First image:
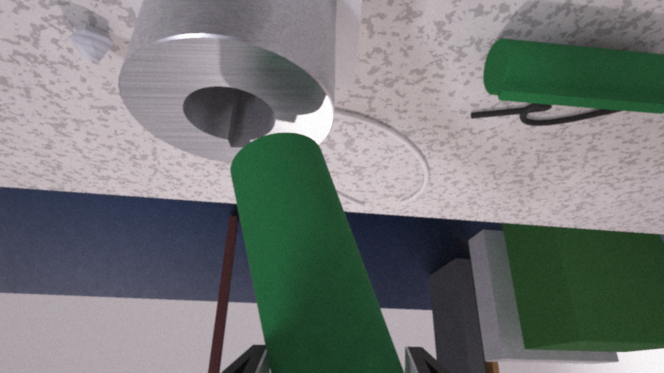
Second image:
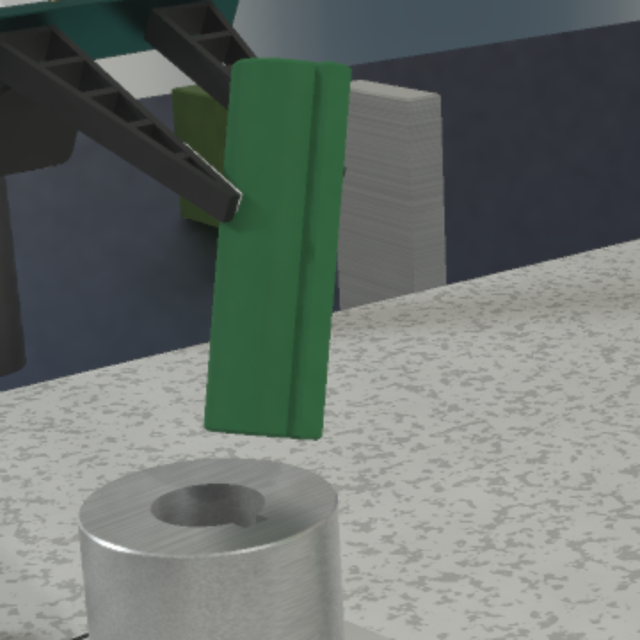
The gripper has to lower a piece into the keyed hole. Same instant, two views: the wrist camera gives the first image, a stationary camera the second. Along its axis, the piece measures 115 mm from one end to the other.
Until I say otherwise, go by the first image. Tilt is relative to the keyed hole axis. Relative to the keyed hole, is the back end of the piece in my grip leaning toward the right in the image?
Yes

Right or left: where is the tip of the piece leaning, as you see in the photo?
left

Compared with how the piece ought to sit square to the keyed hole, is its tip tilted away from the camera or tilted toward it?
Away from the camera

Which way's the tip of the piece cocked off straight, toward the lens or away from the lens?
Away
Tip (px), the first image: (276, 162)
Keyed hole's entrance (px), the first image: (230, 116)
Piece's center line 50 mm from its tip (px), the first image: (310, 280)
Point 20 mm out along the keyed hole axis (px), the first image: (223, 159)
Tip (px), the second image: (259, 434)
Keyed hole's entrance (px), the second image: (207, 504)
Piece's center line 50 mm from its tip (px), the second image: (272, 275)
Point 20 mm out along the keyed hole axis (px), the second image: (203, 444)
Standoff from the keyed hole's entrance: 19 mm
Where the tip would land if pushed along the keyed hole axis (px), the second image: (263, 489)
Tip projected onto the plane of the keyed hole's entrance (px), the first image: (280, 122)

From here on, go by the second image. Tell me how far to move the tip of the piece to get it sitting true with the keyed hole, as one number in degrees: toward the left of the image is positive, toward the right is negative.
-8.5°

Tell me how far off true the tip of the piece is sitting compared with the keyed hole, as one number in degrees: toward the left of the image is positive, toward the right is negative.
8.5°
